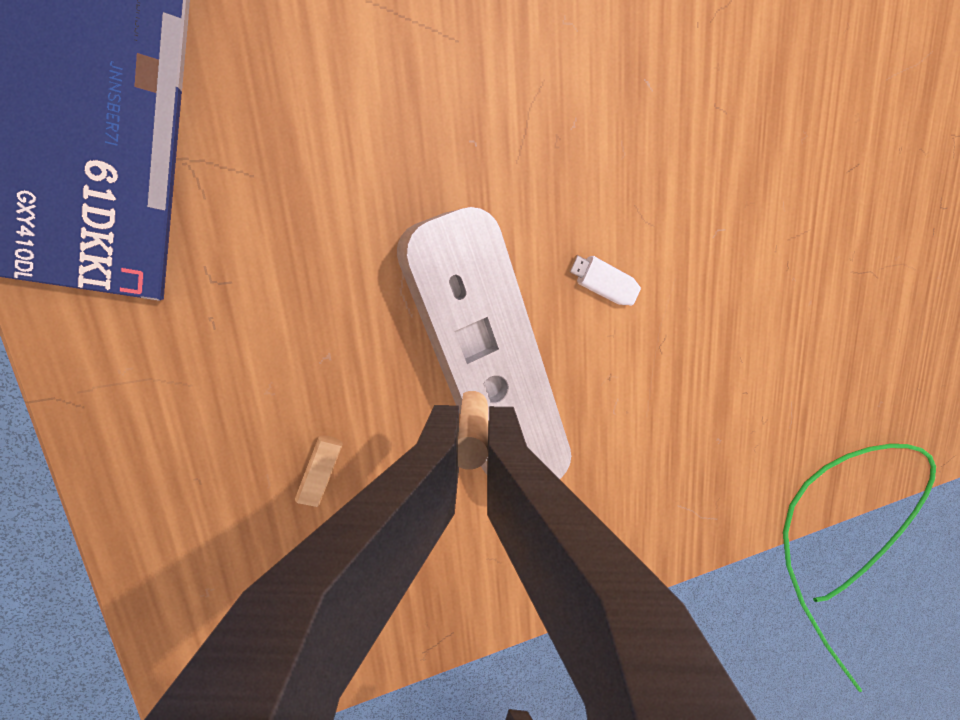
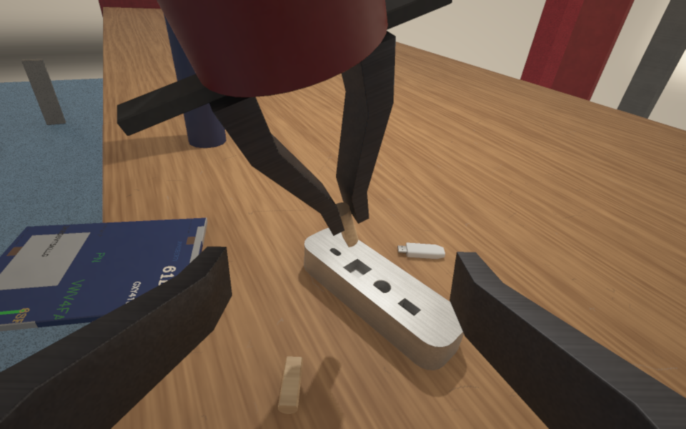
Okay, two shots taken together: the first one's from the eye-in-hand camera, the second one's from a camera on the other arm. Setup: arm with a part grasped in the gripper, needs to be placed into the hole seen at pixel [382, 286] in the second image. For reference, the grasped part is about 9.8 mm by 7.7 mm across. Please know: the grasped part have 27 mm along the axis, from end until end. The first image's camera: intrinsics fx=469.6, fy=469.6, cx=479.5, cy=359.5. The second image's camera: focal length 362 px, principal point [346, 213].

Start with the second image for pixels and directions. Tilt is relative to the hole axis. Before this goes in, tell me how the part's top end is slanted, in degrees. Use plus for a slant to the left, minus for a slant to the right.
+13°
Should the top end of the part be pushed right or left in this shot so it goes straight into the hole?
Right.
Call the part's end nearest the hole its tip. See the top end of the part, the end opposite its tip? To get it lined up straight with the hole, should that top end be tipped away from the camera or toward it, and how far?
Away from the camera, 18 degrees.
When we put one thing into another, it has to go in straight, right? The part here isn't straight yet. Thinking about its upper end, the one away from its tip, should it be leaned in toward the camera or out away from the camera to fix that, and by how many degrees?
Out away from the camera, 18 degrees.
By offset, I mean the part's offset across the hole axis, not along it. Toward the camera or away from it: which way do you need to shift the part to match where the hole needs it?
Away
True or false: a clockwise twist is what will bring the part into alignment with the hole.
False
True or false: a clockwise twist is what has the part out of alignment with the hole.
True
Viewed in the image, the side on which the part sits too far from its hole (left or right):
Left
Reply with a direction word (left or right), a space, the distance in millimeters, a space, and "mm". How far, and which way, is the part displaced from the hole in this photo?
left 23.0 mm
